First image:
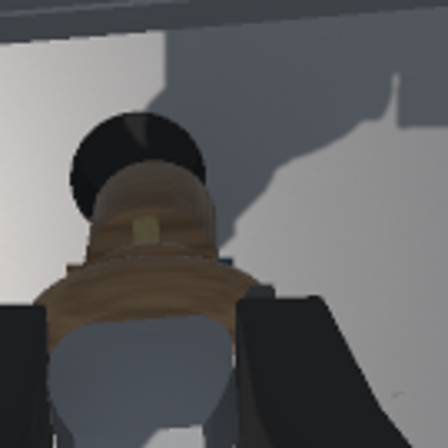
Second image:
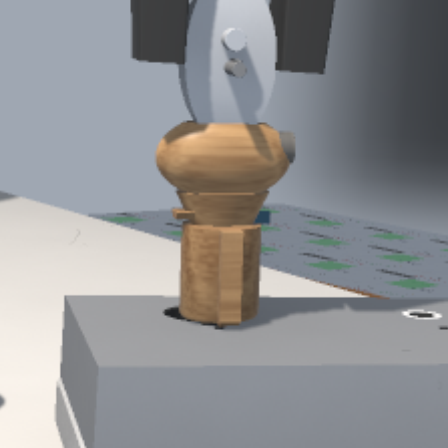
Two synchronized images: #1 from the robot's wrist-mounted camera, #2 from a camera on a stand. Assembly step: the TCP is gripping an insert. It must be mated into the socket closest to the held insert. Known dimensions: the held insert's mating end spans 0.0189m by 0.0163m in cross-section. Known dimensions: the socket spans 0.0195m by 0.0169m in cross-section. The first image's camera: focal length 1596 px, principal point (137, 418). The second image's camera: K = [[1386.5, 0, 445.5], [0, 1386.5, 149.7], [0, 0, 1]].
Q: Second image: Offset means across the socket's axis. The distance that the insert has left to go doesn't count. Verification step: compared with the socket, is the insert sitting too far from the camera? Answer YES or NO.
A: NO
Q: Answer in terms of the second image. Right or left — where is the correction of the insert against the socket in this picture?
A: Left
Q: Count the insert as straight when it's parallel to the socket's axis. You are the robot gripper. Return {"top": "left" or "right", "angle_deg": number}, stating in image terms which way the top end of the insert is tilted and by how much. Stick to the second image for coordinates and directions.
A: {"top": "left", "angle_deg": 2}
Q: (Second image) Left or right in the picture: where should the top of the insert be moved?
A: Right
